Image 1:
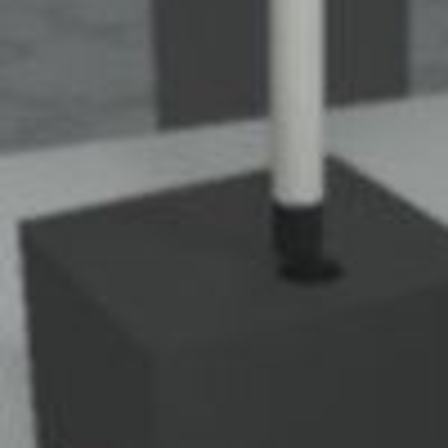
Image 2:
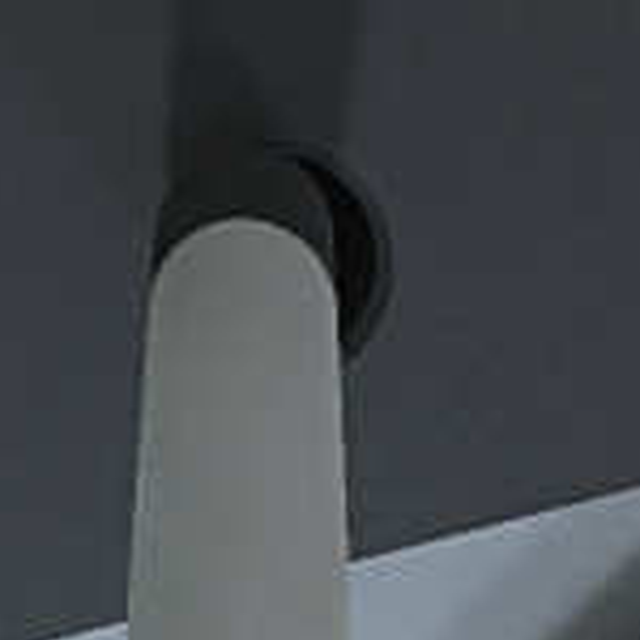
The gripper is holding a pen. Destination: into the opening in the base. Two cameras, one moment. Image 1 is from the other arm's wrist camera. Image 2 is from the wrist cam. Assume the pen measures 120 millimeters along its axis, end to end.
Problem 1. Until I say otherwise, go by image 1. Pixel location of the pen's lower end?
(297, 252)
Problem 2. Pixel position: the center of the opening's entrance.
(309, 269)
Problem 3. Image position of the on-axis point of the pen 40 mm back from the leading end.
(297, 54)
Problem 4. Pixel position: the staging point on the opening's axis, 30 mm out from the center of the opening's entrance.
(307, 123)
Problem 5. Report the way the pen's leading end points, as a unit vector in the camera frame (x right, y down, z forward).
[0.03, 0.92, 0.40]
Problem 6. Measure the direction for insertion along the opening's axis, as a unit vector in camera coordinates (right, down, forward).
[0.04, 0.92, 0.40]
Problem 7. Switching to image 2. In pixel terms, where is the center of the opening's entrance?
(272, 267)
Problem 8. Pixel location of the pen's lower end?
(244, 231)
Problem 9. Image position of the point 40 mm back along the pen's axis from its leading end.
(239, 555)
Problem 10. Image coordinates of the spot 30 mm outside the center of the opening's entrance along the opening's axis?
(268, 497)
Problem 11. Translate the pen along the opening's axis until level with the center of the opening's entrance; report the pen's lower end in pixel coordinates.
(244, 214)
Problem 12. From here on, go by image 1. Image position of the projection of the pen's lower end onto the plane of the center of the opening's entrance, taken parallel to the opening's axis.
(298, 264)
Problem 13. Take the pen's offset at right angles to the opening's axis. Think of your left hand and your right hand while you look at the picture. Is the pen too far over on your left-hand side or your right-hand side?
It's too far over on the left-hand side.
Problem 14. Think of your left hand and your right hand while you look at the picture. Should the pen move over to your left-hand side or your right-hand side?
It should move over to the right-hand side.
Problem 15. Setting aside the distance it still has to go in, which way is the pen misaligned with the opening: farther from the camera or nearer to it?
Farther
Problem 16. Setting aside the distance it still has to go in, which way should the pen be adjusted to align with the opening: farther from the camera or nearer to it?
Nearer
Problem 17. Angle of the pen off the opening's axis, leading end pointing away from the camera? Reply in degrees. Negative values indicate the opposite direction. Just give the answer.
0
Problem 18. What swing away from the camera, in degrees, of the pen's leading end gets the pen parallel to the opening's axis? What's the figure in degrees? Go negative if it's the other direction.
0
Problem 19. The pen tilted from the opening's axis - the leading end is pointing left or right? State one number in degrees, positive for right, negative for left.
0
